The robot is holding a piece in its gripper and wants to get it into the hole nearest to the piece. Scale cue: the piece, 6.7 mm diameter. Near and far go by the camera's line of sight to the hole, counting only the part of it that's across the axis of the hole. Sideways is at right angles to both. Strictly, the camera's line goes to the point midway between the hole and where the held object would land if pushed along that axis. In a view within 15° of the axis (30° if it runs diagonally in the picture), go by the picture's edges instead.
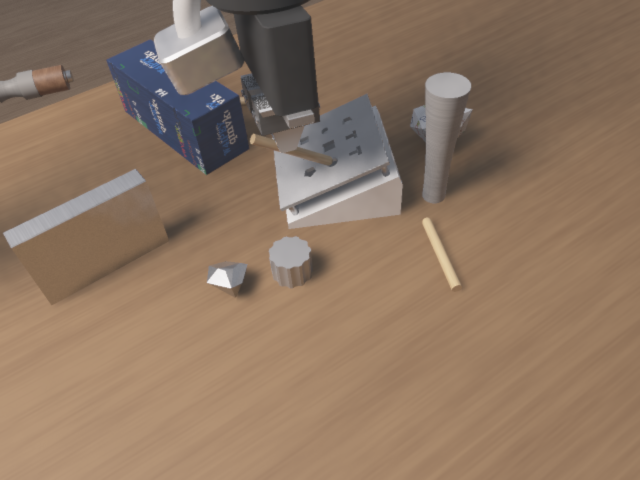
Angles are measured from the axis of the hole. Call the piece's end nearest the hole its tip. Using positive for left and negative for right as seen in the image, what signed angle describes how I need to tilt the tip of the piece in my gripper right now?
34.1°
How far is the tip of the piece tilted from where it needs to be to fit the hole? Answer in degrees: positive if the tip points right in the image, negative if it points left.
+34.1°
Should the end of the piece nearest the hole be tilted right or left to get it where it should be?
left
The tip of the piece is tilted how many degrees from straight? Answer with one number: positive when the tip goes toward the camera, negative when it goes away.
-2.0°
